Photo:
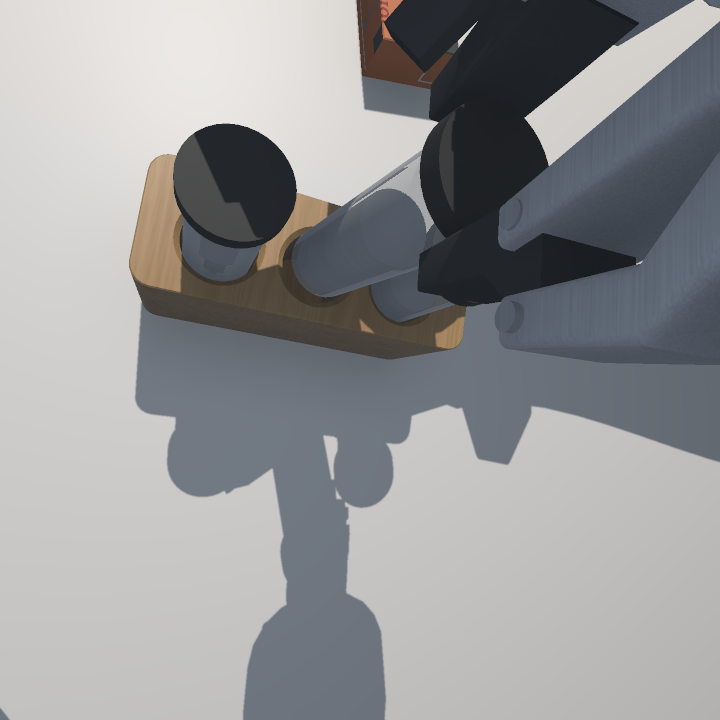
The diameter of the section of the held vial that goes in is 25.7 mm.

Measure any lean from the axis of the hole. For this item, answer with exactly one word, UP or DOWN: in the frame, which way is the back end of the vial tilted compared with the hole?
DOWN
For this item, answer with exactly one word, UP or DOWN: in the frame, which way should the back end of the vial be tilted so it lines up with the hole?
UP
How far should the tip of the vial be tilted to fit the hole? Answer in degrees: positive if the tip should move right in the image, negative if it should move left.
+6.8°
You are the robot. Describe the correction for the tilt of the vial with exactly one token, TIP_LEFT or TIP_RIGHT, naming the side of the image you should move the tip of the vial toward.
TIP_RIGHT
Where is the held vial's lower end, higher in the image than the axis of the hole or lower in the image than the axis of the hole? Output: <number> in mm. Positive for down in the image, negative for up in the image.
0.0
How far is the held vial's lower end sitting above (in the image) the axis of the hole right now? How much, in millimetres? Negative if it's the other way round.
0.0
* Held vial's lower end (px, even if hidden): (323, 263)
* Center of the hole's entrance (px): (319, 266)
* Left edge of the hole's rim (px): (283, 263)
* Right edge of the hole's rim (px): (352, 270)
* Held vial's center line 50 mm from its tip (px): (394, 227)
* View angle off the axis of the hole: 22.2°
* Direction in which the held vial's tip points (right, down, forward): [-0.48, 0.02, 0.88]
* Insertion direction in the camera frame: [-0.37, 0.07, 0.93]
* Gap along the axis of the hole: 5.1 mm
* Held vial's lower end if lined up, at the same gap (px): (322, 263)
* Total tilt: 7.3°
